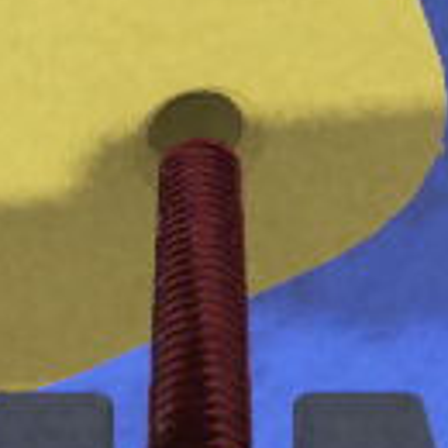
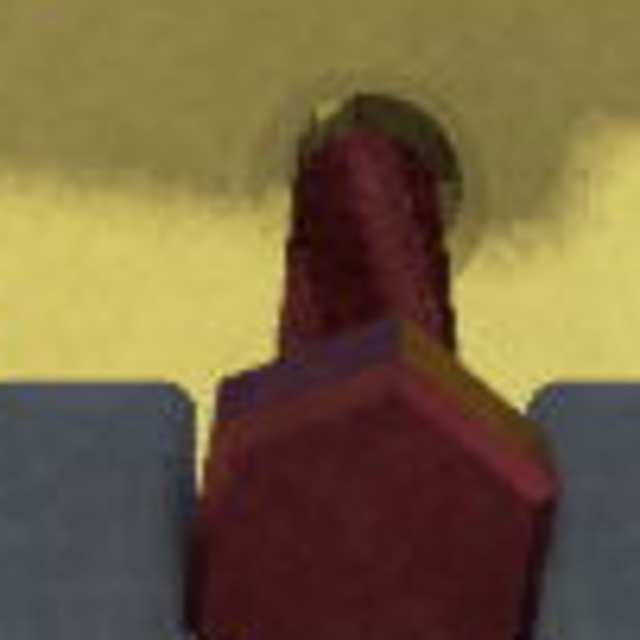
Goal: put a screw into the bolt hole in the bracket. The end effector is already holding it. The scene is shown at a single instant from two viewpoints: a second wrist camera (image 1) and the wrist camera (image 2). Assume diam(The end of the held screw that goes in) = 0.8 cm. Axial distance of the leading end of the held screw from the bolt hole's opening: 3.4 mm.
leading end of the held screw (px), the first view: (200, 169)
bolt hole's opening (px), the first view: (199, 143)
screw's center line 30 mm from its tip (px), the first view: (199, 424)
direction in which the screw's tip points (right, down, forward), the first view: [0.00, -0.45, 0.89]
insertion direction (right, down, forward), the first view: [-0.23, -0.43, 0.87]
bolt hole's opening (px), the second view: (367, 190)
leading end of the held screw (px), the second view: (366, 202)
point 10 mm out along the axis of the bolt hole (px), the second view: (321, 246)
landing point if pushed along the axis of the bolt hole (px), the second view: (380, 184)
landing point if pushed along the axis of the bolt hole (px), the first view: (192, 147)
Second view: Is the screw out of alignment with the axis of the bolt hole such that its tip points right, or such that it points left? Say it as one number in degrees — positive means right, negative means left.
-13
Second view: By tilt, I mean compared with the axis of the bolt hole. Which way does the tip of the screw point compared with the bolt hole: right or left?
Left
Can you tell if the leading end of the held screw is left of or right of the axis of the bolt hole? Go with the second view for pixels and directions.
right
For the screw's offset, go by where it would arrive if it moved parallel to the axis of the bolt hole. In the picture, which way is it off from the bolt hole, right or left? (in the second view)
right
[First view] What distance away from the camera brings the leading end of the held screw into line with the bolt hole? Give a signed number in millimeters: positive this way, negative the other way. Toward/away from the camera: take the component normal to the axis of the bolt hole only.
-0.2
